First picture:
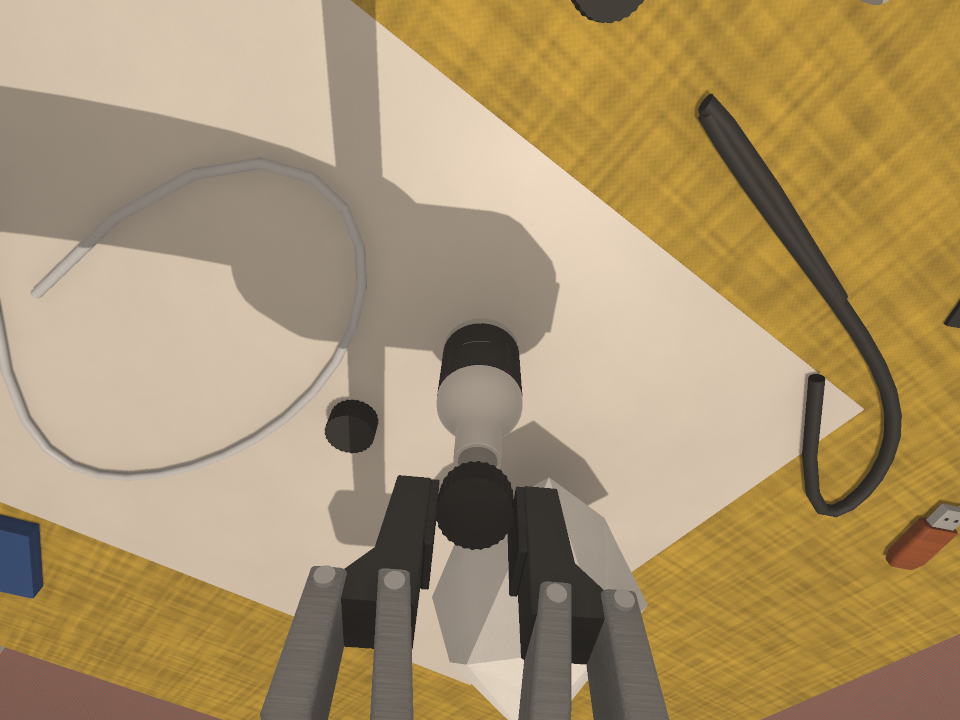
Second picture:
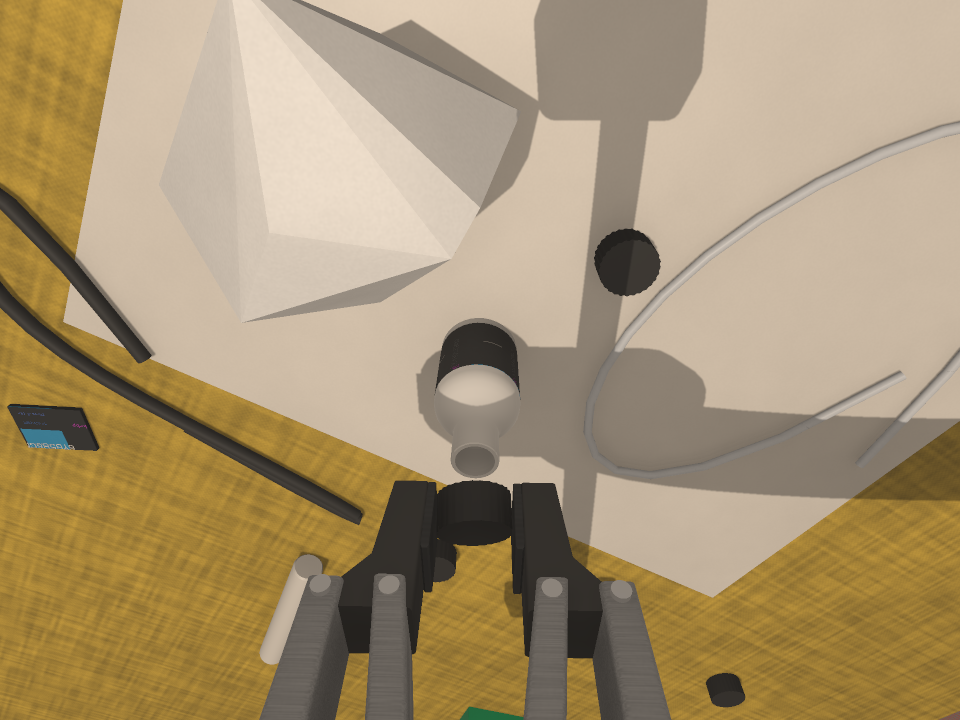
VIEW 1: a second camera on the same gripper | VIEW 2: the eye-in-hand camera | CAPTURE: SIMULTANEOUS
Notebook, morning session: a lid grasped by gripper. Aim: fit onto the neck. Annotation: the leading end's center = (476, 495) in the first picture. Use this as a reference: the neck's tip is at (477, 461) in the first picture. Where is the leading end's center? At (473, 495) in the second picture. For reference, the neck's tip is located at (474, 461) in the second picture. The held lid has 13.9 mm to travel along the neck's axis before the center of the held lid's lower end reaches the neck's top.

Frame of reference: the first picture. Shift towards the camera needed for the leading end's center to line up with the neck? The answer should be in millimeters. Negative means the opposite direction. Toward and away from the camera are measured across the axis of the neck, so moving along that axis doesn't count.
0.0
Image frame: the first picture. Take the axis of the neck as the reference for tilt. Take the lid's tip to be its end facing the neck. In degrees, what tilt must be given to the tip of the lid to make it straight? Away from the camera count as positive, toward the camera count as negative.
-21°
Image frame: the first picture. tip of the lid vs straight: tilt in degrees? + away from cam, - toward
+21°
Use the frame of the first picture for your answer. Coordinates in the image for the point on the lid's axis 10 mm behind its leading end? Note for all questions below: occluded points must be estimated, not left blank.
(474, 512)
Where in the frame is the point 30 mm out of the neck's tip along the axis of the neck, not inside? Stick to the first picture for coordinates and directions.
(475, 541)
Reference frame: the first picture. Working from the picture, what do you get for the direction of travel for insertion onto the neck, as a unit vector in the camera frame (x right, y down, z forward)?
[0.02, -0.55, 0.84]
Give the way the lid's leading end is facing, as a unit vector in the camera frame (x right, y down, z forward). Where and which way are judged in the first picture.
[0.03, -0.21, 0.98]
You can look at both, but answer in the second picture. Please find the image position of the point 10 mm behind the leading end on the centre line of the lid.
(474, 529)
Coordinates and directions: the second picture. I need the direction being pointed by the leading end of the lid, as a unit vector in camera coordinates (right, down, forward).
[-0.03, -0.81, 0.59]
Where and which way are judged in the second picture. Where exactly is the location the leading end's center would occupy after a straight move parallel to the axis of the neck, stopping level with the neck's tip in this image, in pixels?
(475, 461)
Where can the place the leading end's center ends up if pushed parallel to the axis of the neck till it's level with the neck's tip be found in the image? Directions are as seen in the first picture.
(477, 461)
